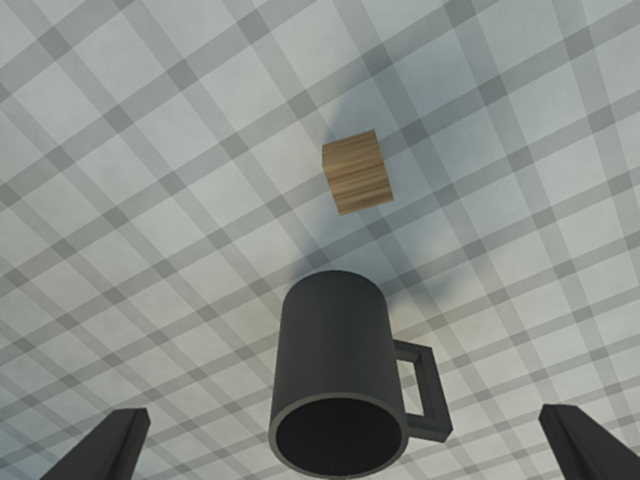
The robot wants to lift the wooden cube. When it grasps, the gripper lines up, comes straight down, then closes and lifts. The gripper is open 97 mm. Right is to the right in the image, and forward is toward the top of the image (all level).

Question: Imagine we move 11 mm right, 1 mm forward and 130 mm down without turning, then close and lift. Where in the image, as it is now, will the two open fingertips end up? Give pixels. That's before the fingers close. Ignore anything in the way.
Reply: (255, 183) and (458, 180)

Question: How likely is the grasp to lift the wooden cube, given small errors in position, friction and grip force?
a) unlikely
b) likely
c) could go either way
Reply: a

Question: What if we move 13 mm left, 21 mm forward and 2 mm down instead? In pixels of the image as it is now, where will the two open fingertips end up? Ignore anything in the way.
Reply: (76, 347) and (501, 342)

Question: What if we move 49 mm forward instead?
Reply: (101, 250) and (602, 243)

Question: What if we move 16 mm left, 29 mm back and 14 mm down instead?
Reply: (128, 436) and (446, 433)

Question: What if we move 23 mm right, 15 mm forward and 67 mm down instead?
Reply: (264, 227) and (542, 223)

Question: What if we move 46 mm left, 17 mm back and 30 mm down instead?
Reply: (46, 369) and (346, 366)
